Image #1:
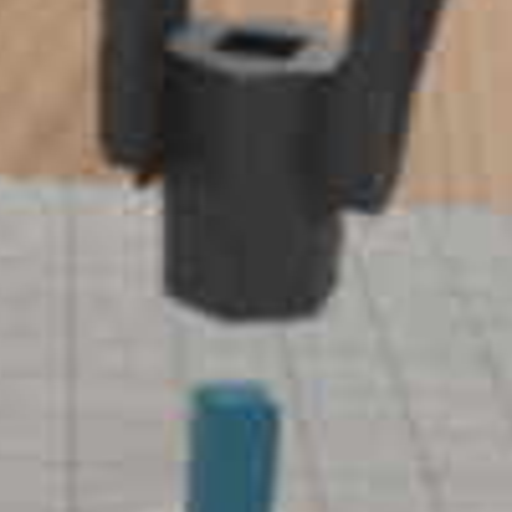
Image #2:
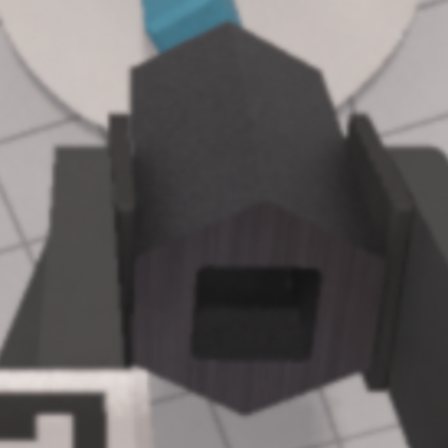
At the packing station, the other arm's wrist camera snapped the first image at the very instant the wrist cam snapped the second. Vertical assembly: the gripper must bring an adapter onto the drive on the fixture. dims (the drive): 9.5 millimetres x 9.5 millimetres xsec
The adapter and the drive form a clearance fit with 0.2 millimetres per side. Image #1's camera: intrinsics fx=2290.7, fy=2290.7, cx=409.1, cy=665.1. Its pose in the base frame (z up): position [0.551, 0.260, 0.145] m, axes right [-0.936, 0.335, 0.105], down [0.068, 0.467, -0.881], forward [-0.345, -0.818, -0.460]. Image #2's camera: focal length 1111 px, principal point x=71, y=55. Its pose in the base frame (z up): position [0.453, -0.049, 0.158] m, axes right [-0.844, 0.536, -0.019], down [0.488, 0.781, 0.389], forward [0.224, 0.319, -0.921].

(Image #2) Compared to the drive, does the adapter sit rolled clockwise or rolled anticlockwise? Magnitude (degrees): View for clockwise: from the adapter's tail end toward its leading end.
32.5° clockwise
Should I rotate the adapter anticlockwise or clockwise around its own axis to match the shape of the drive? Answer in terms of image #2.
Anticlockwise
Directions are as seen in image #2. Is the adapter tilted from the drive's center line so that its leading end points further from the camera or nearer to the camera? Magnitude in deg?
5.1° nearer
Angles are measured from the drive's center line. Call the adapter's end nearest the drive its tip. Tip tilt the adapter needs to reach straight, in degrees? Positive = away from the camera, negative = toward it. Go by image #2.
+5.1°
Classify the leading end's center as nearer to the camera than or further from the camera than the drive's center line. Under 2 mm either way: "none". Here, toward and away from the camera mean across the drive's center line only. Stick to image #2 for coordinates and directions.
Further
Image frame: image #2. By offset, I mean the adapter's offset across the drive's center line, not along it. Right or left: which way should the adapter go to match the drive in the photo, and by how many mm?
Left, 0.7 mm
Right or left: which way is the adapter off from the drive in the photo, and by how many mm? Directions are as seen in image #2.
Right, 0.7 mm
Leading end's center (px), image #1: x=251, y=290
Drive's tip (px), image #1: x=238, y=392
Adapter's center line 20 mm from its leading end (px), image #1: x=257, y=134
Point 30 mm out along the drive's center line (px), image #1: x=255, y=159
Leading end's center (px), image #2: x=221, y=115
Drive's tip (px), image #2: x=198, y=42
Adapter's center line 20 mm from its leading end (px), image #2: x=241, y=232
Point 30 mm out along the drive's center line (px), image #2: x=226, y=167
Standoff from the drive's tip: 14.4 mm
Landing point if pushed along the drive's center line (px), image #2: x=208, y=60
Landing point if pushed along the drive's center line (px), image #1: x=243, y=400
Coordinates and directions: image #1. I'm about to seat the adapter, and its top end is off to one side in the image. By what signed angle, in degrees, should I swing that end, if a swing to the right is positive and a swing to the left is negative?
2.1°
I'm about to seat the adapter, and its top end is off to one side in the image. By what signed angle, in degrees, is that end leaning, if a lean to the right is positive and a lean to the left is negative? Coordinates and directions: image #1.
-2.1°
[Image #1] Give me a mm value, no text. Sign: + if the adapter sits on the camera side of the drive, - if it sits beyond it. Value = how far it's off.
2.6
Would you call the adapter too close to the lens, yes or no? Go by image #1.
Yes
